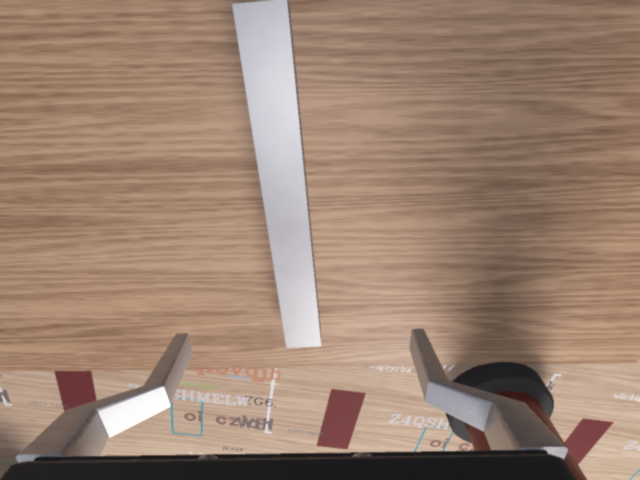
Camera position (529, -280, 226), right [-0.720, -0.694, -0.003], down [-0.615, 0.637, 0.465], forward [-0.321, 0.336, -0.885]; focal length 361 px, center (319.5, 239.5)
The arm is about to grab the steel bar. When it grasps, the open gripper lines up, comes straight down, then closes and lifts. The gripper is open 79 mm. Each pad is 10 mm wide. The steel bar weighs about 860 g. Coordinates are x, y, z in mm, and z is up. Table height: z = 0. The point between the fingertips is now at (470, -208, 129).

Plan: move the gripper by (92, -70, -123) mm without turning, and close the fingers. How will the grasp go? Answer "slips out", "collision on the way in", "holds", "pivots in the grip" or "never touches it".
pivots in the grip
